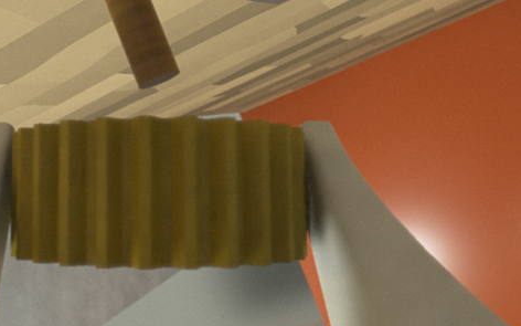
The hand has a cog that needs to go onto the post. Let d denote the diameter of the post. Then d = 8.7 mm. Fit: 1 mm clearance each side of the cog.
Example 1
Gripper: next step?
Swing the cog's rear end 21° to the right, pivoting on its leading end. Shift the cog 4.7 mm to the right. Then guide it straight on.
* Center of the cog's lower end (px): (155, 136)
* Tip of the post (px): (159, 80)
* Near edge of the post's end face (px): (158, 75)
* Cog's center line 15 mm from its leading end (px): (156, 212)
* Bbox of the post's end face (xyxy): [138, 70, 179, 89]
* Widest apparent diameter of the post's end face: 44 px
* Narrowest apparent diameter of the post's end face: 8 px
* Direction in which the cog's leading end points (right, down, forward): [0.00, -1.00, 0.08]
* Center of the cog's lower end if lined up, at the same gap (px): (177, 127)
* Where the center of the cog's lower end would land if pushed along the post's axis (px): (137, 89)
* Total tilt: 21°
